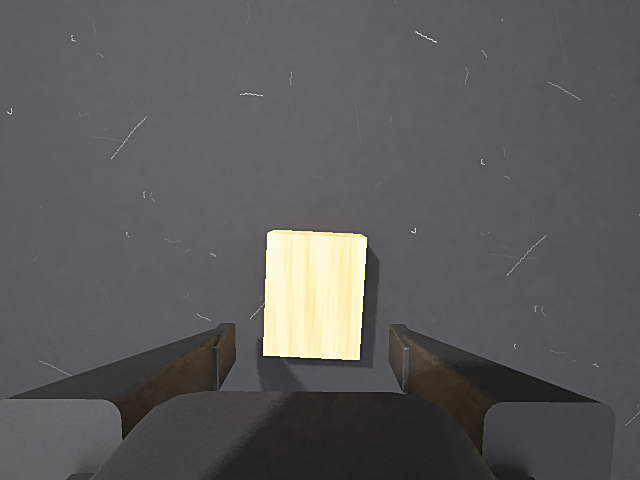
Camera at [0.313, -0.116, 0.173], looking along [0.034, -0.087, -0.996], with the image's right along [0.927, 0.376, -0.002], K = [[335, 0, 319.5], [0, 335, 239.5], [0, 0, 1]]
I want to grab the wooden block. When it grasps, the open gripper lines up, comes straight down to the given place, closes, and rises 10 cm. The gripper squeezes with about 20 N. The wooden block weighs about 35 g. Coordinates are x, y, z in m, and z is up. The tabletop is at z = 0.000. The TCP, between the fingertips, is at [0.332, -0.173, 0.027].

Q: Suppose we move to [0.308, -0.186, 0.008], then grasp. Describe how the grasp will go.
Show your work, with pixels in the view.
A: Open fingertips: [191, 333] and [327, 333]
Their height above the table: 0.008 m
Way in: a finger hits the wooden block at [342, 329].
Answer: A finger hits the wooden block on the way in.
